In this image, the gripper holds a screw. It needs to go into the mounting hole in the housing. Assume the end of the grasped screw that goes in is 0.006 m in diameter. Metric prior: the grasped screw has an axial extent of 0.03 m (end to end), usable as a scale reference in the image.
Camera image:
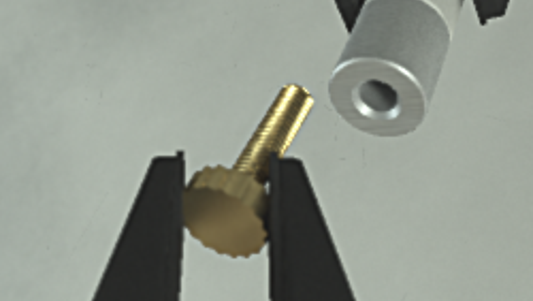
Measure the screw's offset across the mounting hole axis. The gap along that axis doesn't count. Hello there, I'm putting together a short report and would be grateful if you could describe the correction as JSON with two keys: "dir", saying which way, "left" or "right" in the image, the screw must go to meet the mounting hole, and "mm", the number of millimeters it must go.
{"dir": "right", "mm": 12}
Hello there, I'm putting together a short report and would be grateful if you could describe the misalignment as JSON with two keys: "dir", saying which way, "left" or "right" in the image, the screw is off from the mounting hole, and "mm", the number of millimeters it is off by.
{"dir": "left", "mm": 12}
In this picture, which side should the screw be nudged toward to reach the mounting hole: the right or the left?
It should be nudged toward the right.
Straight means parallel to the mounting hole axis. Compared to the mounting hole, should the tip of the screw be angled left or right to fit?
Left.
